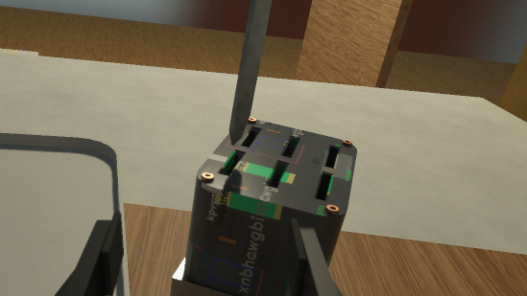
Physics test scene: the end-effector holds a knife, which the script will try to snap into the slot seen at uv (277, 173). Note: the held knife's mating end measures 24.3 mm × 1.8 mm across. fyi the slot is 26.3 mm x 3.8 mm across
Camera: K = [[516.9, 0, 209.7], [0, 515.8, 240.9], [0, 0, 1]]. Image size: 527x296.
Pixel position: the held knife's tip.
(236, 141)
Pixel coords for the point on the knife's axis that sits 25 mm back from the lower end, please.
(247, 79)
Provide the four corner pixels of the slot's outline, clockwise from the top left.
(279, 160), (287, 163), (276, 187), (266, 185)
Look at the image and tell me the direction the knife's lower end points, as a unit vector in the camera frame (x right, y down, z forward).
[-0.14, 0.84, 0.52]
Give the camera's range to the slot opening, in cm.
21.4 cm
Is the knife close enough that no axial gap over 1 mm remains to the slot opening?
No
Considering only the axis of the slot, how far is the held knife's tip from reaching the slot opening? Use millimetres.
9.0 mm
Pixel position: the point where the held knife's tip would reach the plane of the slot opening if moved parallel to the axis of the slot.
(233, 161)
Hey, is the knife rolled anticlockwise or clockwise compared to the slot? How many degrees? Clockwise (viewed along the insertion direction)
3 deg clockwise
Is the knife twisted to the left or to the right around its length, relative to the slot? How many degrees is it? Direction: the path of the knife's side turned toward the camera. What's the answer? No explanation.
3 deg left
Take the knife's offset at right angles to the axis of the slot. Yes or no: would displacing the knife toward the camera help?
Yes
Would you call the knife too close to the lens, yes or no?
No
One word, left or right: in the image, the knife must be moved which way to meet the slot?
right
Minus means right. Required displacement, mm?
-18.9 mm
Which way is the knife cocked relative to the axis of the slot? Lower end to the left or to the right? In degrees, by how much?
0 deg
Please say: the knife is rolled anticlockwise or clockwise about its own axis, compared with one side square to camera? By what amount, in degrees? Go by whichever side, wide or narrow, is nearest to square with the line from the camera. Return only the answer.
14 deg clockwise
